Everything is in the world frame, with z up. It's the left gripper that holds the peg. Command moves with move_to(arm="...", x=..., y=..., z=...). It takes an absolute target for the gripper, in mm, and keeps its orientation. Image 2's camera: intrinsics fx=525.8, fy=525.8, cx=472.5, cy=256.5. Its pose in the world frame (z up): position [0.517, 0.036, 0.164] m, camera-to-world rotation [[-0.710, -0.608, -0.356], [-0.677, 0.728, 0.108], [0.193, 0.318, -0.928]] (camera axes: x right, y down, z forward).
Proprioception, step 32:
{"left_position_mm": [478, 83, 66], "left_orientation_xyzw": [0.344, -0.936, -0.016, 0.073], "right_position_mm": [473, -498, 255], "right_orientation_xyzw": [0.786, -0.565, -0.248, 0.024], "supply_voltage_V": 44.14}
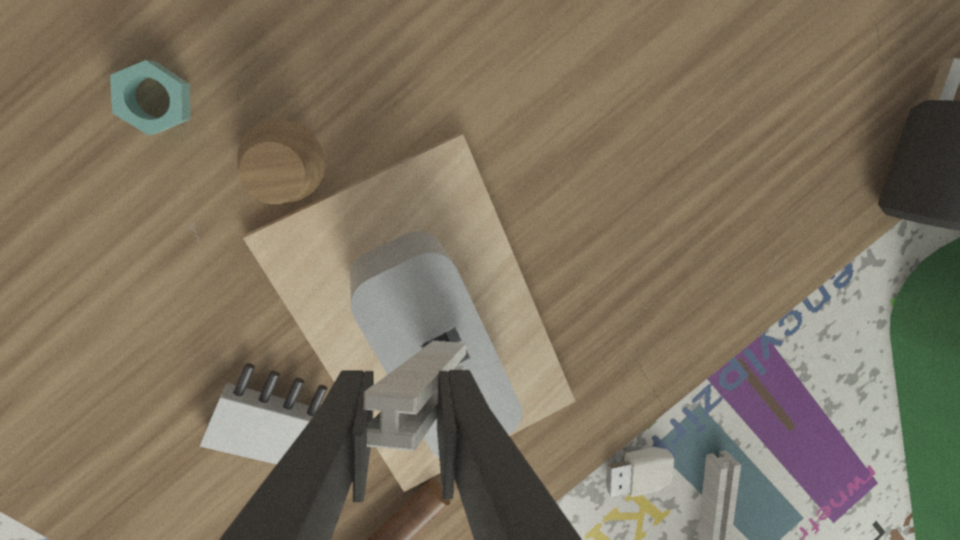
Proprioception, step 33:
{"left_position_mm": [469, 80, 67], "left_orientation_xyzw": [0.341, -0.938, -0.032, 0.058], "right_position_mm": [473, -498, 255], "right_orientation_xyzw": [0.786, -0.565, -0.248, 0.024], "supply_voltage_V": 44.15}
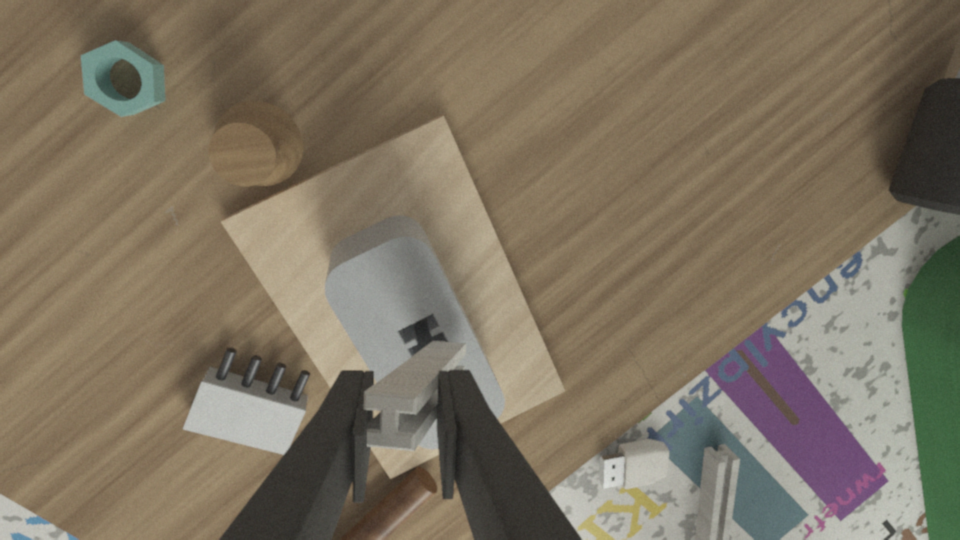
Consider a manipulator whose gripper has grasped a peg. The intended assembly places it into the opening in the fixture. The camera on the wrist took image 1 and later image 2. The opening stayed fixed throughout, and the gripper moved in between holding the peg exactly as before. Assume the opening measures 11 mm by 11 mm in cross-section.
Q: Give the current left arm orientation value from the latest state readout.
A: [0.341, -0.938, -0.032, 0.058]
